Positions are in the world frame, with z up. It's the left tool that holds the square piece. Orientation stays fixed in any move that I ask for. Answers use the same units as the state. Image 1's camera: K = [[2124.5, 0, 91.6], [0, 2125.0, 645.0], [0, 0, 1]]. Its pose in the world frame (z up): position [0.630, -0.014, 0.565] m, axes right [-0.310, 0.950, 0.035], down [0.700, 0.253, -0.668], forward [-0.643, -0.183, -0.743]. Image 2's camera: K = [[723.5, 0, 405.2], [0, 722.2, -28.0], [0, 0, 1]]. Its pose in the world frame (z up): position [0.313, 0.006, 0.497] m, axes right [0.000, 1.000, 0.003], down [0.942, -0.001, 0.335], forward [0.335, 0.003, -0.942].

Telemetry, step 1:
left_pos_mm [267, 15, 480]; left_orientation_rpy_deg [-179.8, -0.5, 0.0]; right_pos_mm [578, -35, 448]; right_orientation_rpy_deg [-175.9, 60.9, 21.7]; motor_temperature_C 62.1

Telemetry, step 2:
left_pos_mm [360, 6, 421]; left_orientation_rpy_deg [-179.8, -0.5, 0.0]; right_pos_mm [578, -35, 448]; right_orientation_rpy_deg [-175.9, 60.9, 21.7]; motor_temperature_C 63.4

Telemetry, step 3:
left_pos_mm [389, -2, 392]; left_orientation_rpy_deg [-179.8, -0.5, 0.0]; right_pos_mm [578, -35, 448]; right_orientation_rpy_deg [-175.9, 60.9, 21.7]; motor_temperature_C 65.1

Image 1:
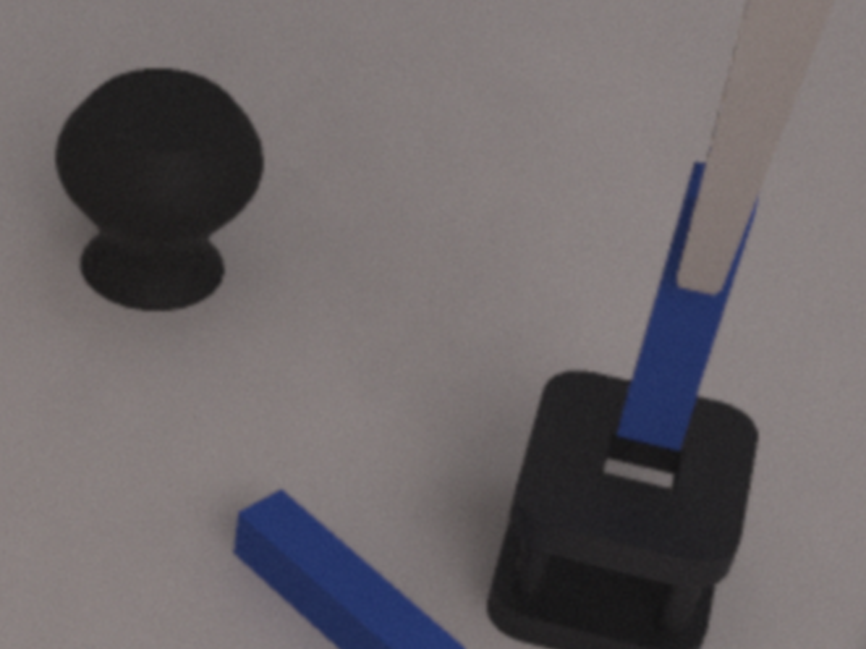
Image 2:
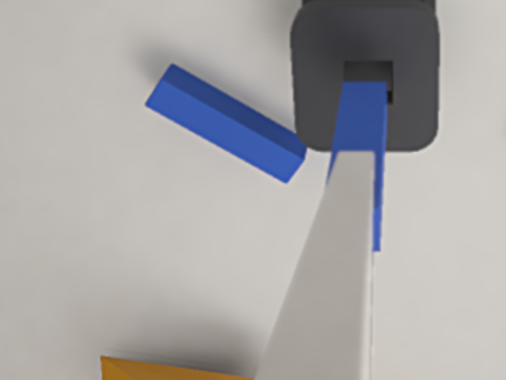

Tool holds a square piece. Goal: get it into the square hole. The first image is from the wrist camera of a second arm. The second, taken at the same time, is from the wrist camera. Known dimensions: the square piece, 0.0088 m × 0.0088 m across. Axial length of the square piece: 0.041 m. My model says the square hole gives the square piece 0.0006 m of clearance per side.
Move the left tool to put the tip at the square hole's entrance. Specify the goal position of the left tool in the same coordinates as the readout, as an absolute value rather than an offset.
[389, -2, 385]
